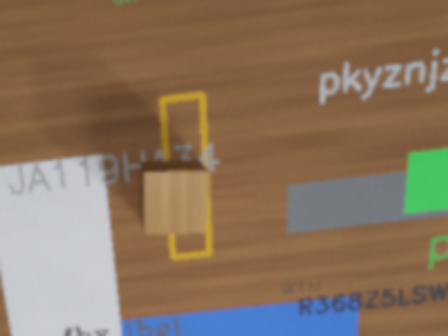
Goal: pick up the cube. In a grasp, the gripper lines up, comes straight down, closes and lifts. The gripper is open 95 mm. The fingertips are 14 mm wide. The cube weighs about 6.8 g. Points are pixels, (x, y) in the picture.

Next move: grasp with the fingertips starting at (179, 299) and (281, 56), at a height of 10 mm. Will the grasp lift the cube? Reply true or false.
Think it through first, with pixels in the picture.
Way in: clear.
The fingers overlap it by 12 mm from their tips.
They only catch its edge, so the first finger pushes it aside.
Answer: false
